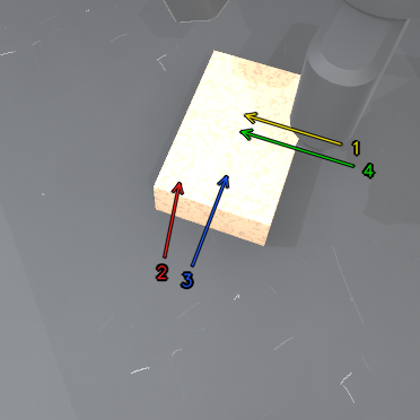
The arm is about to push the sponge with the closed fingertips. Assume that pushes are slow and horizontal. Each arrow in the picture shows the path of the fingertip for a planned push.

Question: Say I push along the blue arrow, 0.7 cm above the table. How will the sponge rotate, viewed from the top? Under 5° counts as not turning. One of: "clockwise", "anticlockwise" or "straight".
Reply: straight
